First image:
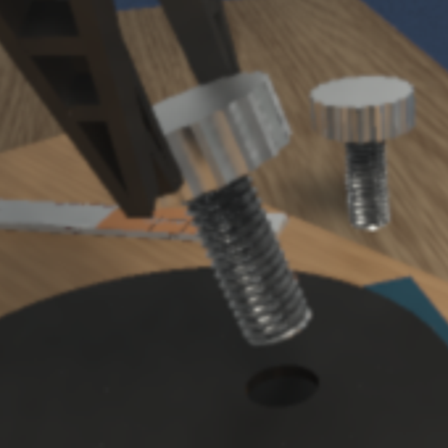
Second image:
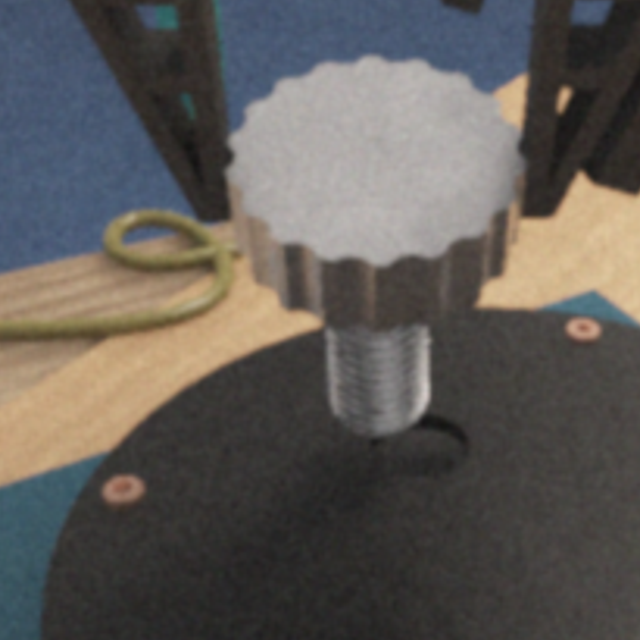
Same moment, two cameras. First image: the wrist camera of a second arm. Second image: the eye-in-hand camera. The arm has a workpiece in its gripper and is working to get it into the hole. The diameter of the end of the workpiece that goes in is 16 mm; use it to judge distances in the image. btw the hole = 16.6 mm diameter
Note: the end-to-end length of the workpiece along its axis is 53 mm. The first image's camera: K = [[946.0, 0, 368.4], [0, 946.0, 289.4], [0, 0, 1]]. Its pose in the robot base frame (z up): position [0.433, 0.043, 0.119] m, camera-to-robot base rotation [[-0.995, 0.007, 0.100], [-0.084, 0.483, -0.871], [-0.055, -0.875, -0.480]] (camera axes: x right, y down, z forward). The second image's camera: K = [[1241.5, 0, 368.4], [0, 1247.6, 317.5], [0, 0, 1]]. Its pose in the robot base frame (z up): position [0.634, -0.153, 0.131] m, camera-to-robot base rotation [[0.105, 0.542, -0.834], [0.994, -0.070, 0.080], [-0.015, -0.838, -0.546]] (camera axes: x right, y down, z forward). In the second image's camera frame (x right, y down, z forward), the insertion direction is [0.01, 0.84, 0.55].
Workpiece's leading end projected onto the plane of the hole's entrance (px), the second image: (379,450)
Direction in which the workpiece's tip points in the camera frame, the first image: [0.34, 0.85, 0.40]
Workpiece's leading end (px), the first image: (279,327)
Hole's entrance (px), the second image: (420,444)
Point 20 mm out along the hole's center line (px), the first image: (273,308)
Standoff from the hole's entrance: 10.8 mm
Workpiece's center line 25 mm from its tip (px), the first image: (234,230)
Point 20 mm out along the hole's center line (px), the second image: (421,344)
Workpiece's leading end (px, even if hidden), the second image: (378,397)

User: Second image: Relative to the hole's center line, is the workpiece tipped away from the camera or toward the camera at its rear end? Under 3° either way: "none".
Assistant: Toward
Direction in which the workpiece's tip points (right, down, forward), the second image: [0.01, 0.64, 0.77]
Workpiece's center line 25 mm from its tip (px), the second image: (377,295)

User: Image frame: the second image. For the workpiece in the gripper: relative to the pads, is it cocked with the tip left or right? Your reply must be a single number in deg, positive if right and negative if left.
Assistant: 0.0
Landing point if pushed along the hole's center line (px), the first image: (284,368)
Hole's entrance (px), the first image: (282,385)
